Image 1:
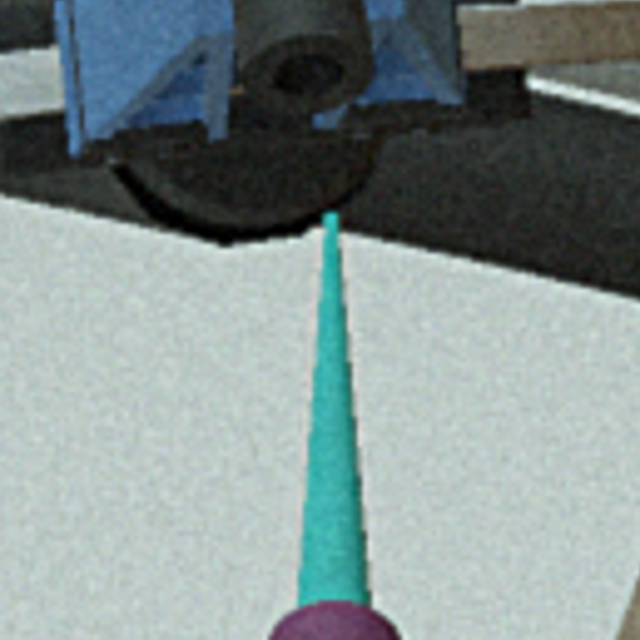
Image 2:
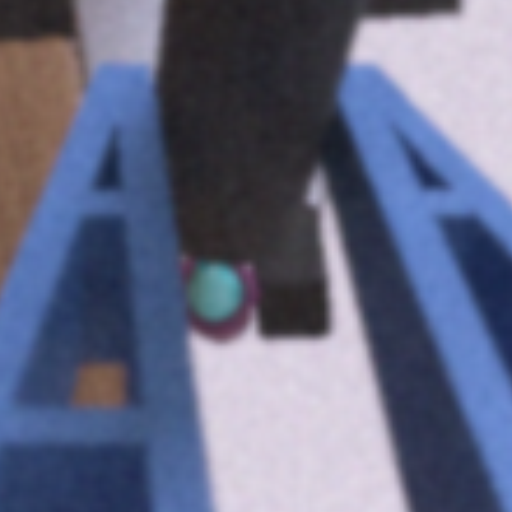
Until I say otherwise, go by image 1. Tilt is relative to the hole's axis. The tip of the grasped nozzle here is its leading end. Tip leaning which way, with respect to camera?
Away from the camera.
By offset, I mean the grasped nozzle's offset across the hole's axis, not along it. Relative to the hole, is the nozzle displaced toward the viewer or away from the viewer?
Toward the viewer
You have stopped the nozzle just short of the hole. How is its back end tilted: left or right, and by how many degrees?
Left, 4.6°
